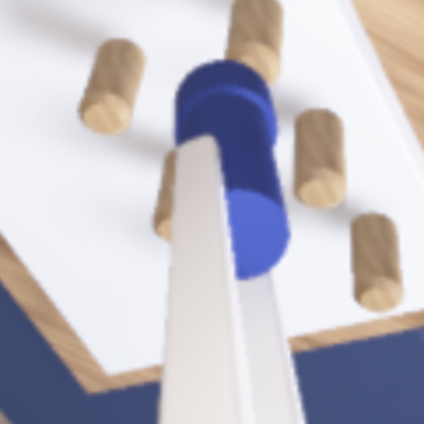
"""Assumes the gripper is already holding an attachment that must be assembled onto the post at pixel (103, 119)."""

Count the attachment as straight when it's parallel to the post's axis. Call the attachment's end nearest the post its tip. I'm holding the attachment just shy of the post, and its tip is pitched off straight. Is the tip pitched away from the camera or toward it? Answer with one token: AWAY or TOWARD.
AWAY

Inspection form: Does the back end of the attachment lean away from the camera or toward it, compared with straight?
The back end leans 12.9° toward the camera.

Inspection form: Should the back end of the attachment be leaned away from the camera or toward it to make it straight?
The back end should be leaned 12.9° away from the camera.

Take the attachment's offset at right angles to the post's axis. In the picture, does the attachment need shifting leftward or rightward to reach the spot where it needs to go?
It needs shifting leftward.

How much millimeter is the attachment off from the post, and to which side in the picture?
26.3 mm to the right

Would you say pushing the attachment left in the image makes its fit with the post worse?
No

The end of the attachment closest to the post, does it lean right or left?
It leans left.

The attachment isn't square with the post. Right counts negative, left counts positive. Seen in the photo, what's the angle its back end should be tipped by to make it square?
5.4°

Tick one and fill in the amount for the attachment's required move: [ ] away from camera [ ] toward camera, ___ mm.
Away from camera, 15.2 mm
